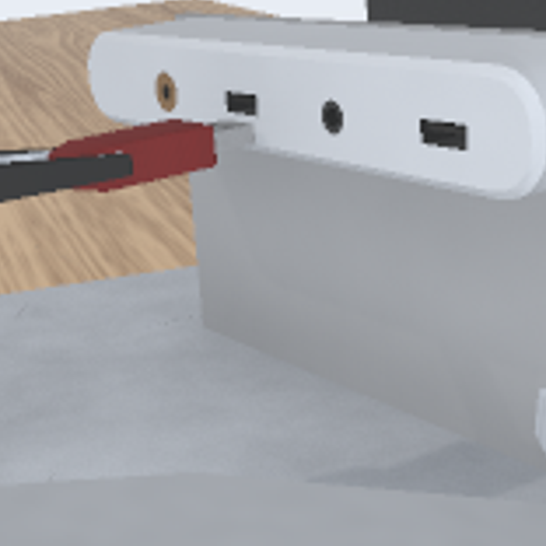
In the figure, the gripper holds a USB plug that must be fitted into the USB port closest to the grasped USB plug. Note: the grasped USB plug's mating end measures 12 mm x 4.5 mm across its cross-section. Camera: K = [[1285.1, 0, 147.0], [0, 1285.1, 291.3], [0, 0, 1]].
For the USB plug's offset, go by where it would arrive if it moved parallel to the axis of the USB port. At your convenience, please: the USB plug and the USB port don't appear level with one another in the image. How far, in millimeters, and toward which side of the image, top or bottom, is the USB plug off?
Toward the bottom, 6.0 mm
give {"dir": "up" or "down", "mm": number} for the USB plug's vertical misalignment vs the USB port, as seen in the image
{"dir": "down", "mm": 6.0}
